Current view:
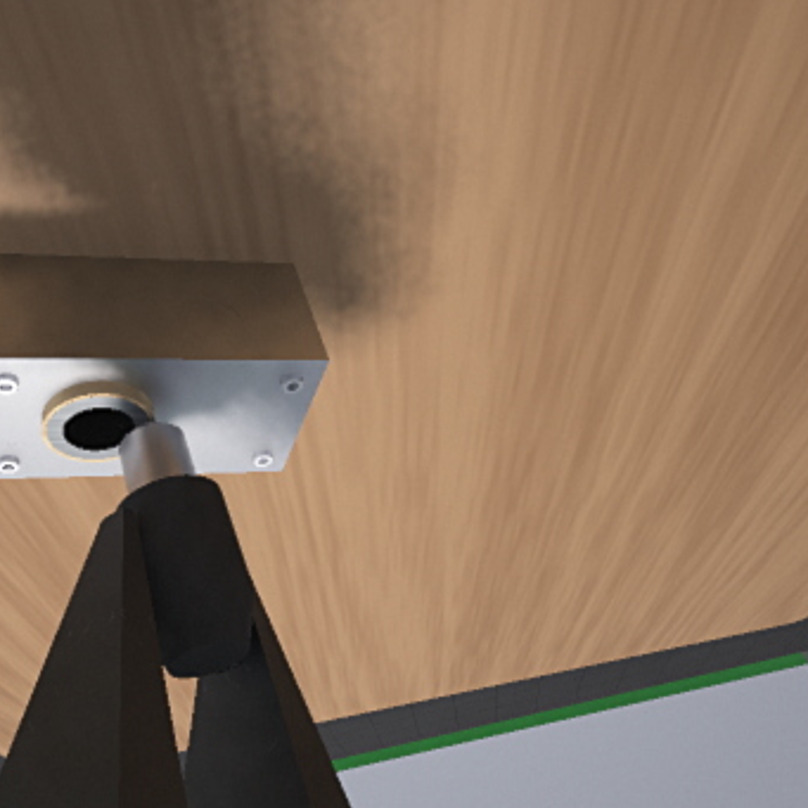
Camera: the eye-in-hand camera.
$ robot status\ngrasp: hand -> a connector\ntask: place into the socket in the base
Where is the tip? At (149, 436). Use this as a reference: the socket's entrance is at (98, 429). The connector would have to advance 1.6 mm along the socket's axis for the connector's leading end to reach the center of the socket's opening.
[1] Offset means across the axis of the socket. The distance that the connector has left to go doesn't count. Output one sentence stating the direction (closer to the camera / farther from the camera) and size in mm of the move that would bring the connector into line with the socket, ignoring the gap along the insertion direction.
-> Move it 1.3 mm closer to the camera.
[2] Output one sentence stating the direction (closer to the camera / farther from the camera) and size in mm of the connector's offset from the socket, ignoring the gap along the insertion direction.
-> The connector is 1.3 mm farther from the camera.
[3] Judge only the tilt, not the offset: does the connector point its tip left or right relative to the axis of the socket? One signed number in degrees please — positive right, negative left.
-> -7.0
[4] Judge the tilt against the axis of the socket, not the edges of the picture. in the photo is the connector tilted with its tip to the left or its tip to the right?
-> left
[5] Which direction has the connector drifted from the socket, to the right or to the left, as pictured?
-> It has drifted to the right.
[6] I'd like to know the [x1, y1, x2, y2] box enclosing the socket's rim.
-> [62, 407, 134, 450]
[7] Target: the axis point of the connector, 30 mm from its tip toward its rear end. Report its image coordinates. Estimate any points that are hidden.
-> (194, 605)
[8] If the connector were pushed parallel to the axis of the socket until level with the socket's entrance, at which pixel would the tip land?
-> (149, 429)
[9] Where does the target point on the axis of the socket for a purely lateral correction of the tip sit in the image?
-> (99, 437)
